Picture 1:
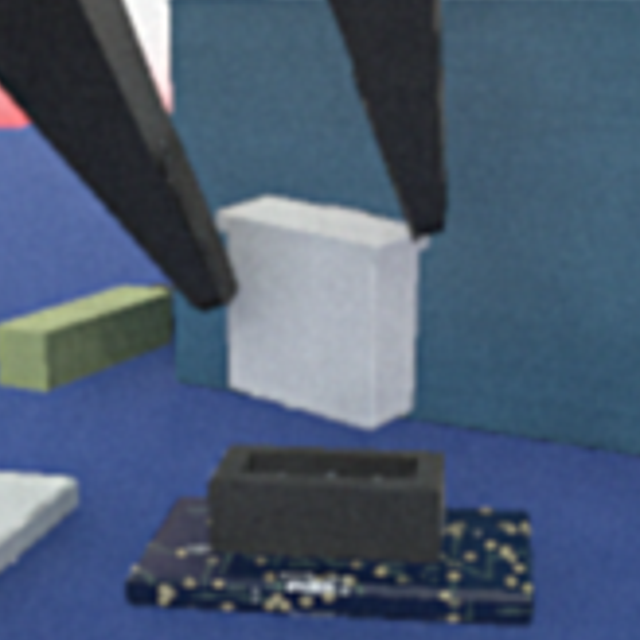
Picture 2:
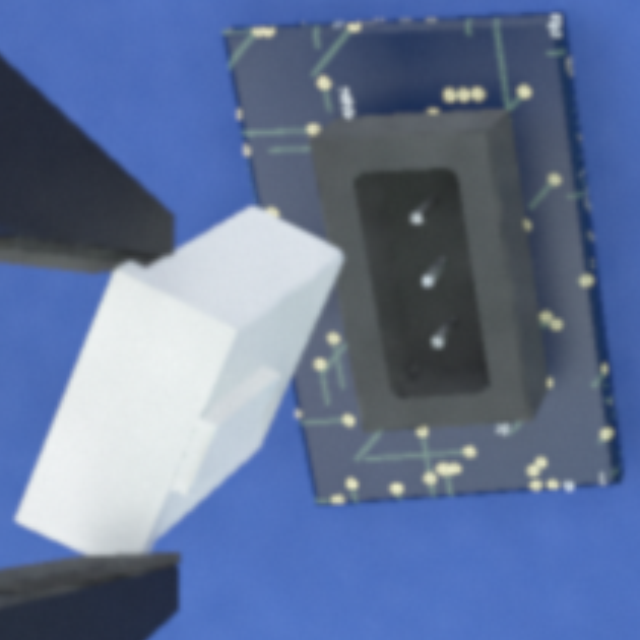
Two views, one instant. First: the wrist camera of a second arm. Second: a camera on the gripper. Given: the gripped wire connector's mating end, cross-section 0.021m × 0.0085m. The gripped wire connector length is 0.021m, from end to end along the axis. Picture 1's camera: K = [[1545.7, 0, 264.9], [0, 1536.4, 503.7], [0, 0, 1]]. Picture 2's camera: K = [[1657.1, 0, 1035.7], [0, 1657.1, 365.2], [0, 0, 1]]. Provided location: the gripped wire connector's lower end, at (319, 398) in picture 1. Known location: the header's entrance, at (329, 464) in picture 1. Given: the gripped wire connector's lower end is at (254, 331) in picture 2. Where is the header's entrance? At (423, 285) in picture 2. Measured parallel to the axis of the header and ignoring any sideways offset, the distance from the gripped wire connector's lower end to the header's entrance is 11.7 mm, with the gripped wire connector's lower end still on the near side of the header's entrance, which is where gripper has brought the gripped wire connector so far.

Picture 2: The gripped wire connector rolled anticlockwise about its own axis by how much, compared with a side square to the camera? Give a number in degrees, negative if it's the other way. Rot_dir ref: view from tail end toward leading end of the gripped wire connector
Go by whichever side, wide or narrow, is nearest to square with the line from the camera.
25
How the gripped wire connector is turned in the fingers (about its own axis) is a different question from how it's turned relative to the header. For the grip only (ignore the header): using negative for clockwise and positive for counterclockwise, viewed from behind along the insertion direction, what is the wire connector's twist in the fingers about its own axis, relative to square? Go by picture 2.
-31°
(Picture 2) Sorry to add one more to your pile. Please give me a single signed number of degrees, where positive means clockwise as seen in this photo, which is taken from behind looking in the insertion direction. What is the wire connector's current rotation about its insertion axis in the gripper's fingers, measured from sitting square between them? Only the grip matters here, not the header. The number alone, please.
31
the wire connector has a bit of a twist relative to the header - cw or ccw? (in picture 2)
cw
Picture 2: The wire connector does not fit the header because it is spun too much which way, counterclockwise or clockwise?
clockwise
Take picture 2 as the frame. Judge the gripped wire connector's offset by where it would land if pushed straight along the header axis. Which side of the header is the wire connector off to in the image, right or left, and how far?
Left, 11 mm
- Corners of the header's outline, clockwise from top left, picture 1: (249, 450), (418, 457), (415, 479), (238, 472)
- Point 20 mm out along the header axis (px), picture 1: (331, 308)
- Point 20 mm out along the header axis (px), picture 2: (362, 356)
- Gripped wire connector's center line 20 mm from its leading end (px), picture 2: (131, 421)
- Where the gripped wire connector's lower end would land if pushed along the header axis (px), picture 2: (297, 291)
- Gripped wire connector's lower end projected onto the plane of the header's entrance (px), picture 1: (318, 493)
